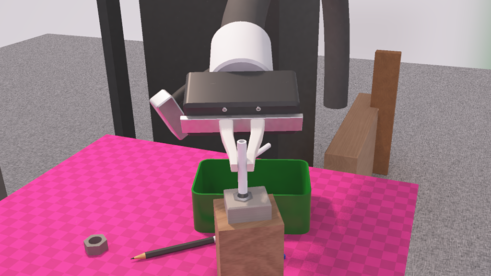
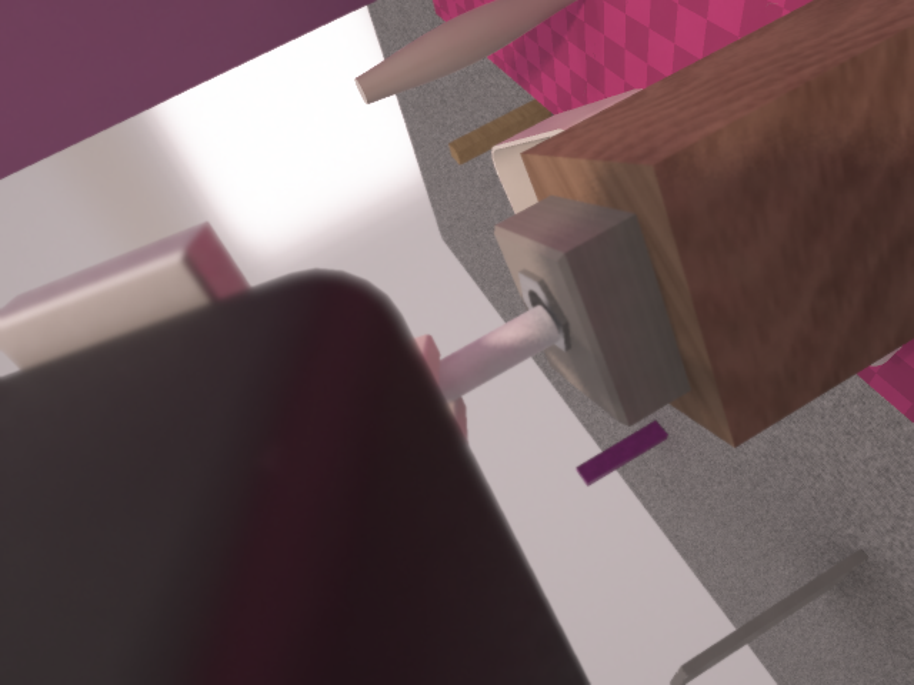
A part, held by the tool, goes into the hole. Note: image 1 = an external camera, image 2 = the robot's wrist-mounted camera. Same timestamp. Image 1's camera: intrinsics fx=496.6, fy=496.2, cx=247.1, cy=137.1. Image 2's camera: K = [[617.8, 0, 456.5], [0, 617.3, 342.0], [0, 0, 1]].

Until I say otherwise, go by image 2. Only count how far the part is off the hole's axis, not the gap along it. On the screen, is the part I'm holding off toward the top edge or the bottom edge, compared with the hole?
bottom

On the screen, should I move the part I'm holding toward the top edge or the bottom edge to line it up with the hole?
top

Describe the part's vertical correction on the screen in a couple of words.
Move it up

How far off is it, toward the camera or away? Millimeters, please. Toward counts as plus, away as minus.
+4.0 mm

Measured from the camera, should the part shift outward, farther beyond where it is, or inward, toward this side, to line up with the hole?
Outward

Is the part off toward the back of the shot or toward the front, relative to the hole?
Toward the front
